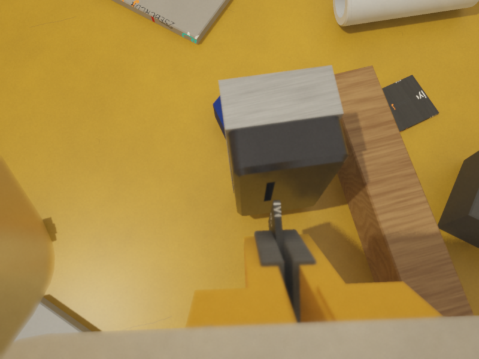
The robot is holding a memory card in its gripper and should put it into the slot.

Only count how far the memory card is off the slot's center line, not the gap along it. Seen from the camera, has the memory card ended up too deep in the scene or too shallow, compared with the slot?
Too shallow
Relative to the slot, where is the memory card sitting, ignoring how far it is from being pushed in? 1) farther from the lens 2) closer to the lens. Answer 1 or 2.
2
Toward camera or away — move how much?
5.6 mm away from the camera.
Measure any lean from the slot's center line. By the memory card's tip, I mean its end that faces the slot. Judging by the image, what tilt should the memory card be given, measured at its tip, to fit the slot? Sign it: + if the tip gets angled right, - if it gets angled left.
-5°
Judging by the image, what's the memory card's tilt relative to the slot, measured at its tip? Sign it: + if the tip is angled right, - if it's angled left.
5°
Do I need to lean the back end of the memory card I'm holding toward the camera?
No.
